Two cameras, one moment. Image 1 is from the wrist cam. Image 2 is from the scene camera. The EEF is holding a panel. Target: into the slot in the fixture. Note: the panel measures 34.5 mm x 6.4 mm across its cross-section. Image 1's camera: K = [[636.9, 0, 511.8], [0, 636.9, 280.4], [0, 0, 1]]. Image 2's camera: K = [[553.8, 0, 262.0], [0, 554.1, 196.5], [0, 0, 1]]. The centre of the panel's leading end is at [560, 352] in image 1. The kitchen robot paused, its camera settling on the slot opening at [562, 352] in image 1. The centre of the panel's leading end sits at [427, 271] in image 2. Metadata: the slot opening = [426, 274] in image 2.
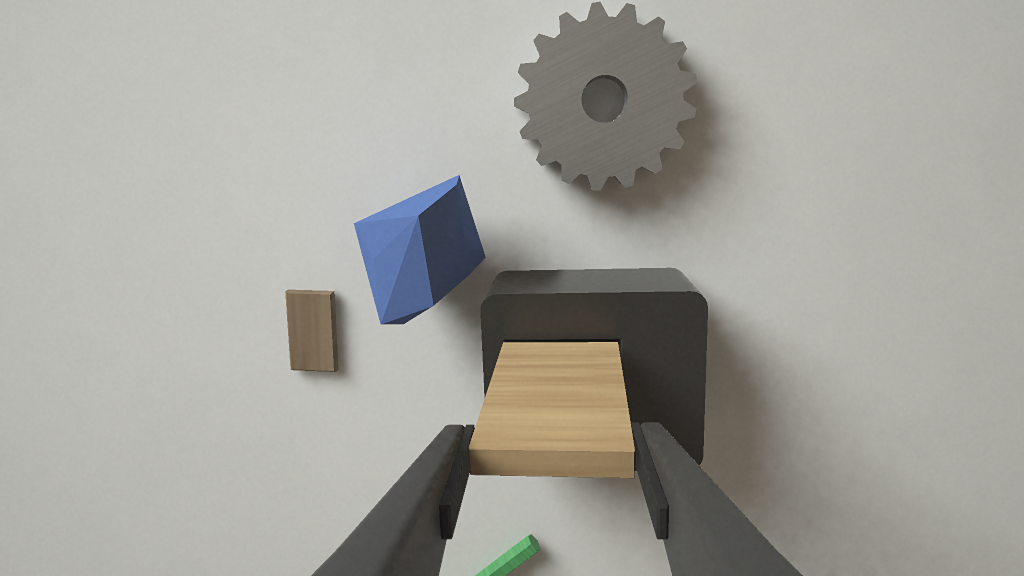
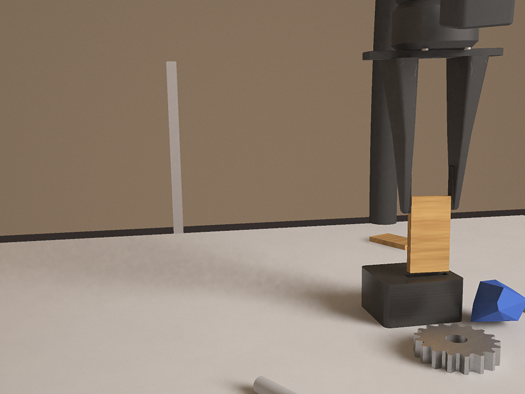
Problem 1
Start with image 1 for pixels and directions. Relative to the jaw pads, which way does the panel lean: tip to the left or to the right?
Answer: right
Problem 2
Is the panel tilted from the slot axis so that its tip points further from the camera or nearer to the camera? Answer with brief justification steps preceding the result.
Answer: If it were straight, the panel would be seen about 19° from end-on
It's seen about 22° from end-on
Its back end leans 22 - 19 = 3° further from the camera, so its tip points nearer to the camera
Answer: nearer
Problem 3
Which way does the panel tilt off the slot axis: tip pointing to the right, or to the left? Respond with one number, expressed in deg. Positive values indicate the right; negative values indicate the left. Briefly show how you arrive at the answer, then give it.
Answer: Tip at [560, 352]
50 mm back along its center line: [553, 433]
If it were straight, that would be at [558, 423]
The difference has a component of 5.3 px to the left
At about 4.42 px/mm, that's 5.3 / 4.42 = 1.2 mm
Its back end leans asin(1.2 / 50) = 1° that way, so its tip points to the right
Answer: 1
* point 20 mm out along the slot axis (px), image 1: [562, 375]
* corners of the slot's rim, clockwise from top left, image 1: [505, 341], [620, 340], [620, 363], [506, 363]
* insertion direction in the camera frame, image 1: [0.08, -0.21, 0.97]
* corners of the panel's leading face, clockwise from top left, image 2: [406, 271], [445, 269], [449, 271], [410, 273]
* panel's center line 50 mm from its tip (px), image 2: [429, 211]
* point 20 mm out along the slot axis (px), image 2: [426, 251]
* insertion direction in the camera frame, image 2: [0.02, 0.99, 0.15]
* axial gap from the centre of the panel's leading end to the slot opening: 3.1 mm
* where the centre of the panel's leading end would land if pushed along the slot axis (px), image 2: [427, 275]
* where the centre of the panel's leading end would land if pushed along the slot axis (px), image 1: [560, 348]
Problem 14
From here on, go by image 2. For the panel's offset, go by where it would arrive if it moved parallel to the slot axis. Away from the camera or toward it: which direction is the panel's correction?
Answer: Away from the camera.
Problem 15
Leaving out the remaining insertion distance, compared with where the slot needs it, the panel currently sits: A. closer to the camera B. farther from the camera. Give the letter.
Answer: A
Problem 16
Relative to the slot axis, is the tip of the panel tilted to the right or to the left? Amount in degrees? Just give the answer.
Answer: 0 degrees
